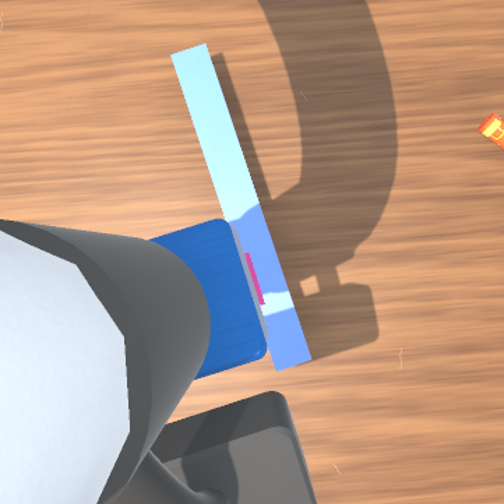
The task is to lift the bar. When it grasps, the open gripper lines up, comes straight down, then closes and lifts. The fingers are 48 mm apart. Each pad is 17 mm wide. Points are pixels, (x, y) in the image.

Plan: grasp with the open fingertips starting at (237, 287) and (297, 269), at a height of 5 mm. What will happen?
It's held firmly, and lifts cleanly.
